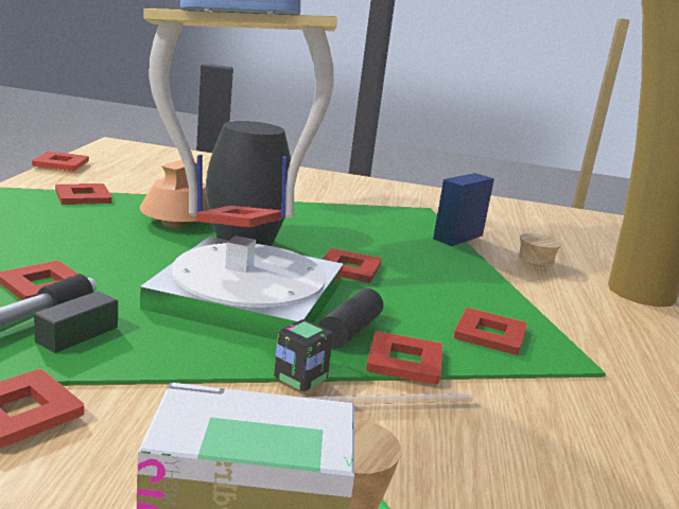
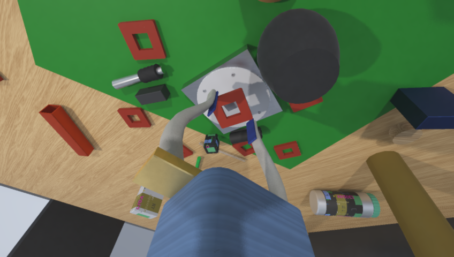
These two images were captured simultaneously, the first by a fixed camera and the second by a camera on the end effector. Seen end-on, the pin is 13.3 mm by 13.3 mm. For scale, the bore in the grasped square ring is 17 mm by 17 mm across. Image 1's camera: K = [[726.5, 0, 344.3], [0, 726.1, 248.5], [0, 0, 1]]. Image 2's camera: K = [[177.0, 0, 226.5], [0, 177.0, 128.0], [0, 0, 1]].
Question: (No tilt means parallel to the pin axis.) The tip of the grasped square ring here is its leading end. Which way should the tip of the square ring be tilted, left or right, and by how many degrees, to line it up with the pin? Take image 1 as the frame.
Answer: Left, 4 degrees
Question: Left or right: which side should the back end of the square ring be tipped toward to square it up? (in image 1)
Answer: Right
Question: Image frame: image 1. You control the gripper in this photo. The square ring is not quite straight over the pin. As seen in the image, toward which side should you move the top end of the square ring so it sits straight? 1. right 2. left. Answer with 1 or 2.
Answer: 1
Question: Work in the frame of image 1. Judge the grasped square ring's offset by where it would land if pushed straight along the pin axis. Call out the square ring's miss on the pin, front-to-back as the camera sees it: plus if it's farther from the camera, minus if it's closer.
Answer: +5.7 mm
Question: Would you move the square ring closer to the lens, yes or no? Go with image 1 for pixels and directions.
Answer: Yes
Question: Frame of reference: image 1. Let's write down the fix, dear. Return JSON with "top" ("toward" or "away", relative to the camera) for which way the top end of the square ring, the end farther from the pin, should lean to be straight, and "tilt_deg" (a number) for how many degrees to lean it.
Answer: {"top": "toward", "tilt_deg": 10}
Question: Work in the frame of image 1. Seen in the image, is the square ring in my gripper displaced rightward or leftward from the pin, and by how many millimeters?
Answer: Leftward, 1.9 mm
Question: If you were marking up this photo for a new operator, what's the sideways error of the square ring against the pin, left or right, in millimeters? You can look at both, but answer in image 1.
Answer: Left, 1.9 mm
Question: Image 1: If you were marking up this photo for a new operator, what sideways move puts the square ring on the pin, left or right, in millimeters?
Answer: Right, 1.9 mm
